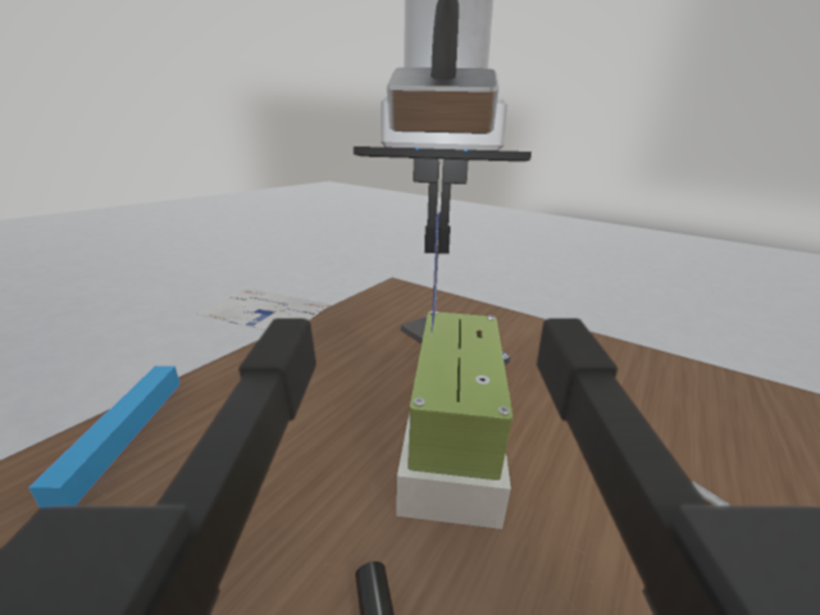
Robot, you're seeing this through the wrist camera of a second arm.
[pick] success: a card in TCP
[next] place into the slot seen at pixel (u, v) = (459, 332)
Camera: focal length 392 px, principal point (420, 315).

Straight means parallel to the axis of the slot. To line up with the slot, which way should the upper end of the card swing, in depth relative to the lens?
Toward the lens
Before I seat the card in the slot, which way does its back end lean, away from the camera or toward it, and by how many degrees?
Away from the camera, by 7 degrees.
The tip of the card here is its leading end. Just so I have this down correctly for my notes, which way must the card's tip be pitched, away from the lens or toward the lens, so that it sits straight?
Away
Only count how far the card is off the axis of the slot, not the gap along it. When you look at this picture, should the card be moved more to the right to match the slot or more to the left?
right
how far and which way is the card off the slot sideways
23 mm left
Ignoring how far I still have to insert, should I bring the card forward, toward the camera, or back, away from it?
I should bring it back.
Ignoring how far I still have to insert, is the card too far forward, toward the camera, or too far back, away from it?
It's too far forward.
